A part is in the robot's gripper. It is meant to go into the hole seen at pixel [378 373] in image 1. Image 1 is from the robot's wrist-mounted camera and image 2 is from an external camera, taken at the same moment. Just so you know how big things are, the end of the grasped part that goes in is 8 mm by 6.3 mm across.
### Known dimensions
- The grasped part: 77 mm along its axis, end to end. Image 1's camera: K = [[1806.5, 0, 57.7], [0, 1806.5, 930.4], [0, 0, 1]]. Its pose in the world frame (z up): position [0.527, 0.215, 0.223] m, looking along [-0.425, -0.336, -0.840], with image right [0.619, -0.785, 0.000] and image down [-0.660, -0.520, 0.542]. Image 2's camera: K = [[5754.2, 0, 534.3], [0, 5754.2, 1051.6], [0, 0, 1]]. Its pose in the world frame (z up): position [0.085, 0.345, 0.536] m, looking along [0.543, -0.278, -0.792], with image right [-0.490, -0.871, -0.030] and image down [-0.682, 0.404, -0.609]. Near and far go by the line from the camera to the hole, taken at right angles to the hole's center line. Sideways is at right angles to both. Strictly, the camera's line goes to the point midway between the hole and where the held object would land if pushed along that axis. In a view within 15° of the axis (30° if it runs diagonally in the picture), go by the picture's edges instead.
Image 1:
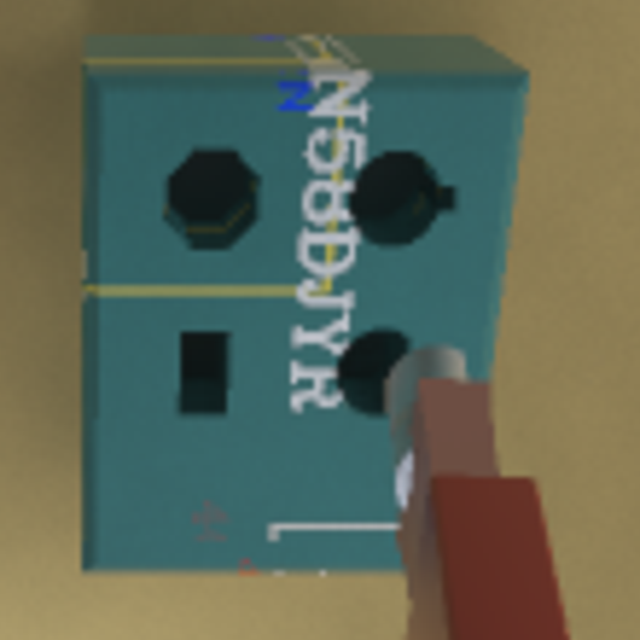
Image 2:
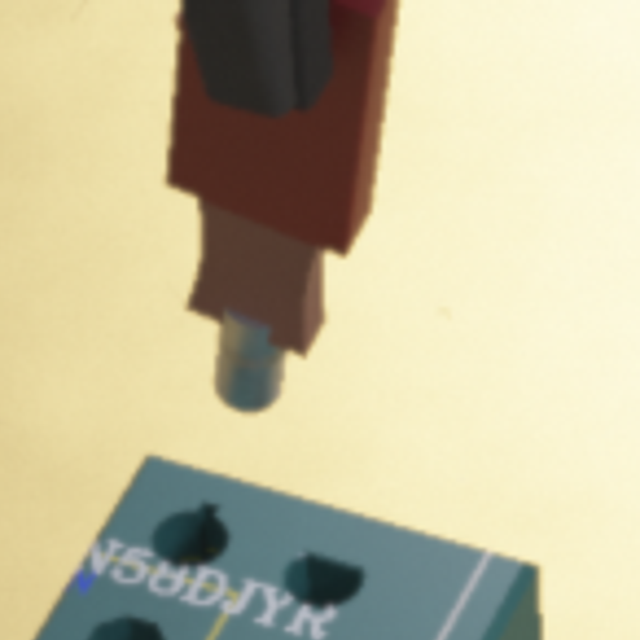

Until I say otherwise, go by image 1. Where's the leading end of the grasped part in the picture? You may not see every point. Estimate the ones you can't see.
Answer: (431, 385)

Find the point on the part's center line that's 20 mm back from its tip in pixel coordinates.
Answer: (447, 500)

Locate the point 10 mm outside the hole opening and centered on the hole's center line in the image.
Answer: (393, 401)

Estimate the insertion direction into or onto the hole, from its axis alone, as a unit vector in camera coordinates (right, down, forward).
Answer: [0.00, -0.54, 0.84]

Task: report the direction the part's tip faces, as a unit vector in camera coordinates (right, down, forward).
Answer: [0.09, -0.68, 0.72]

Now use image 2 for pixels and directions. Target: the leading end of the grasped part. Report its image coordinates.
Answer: (247, 386)

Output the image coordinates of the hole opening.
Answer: (323, 577)

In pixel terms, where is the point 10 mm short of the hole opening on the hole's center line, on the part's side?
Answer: (318, 520)

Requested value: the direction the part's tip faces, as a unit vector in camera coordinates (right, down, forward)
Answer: [-0.11, 0.48, 0.87]

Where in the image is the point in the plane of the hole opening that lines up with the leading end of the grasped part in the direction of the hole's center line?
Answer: (265, 563)

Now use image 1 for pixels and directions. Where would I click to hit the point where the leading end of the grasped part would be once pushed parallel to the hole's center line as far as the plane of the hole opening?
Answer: (381, 302)

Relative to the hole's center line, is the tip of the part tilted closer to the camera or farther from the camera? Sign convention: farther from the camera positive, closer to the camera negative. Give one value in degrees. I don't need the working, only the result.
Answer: -6

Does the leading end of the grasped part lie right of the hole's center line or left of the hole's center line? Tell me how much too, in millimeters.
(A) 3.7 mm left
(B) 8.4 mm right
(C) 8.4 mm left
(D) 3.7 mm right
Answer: D

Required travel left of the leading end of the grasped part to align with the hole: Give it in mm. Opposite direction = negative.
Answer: 3.7

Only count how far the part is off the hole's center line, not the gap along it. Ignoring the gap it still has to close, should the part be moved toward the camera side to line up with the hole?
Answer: No

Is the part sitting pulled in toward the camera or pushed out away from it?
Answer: Pulled in toward the camera, 6.4 mm.

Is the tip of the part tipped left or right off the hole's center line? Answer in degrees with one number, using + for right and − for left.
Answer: 10
